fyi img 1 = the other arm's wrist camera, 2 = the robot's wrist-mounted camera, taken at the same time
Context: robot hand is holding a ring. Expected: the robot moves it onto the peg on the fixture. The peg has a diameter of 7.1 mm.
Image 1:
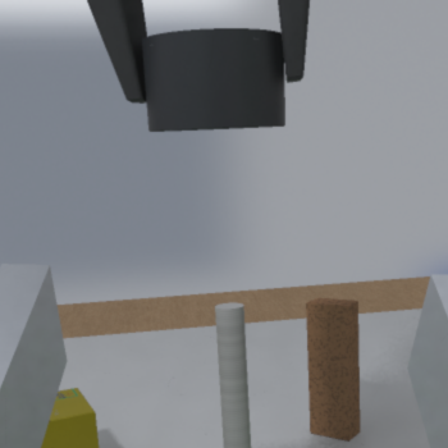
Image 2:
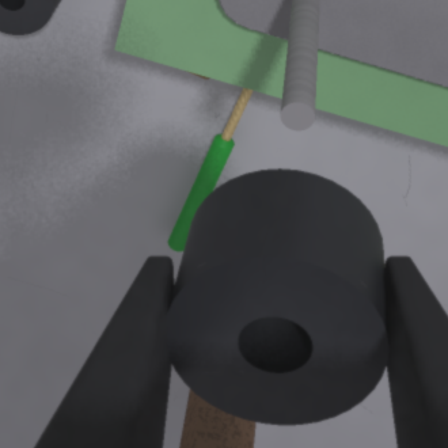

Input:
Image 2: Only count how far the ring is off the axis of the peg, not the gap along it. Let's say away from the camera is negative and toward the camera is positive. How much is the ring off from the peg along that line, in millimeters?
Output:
+5.3 mm
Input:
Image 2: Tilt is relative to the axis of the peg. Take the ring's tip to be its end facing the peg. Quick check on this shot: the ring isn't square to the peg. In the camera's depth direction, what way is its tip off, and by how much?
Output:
Away from the camera, 3°
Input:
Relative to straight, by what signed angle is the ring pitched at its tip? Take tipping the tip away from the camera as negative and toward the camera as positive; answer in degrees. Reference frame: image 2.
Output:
-3°
